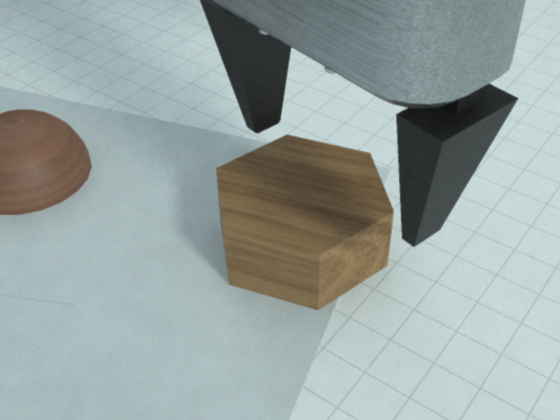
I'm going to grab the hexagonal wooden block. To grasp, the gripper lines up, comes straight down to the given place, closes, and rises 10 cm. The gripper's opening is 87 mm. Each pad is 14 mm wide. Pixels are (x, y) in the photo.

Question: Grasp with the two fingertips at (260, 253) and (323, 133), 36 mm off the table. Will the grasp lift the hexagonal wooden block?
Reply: No
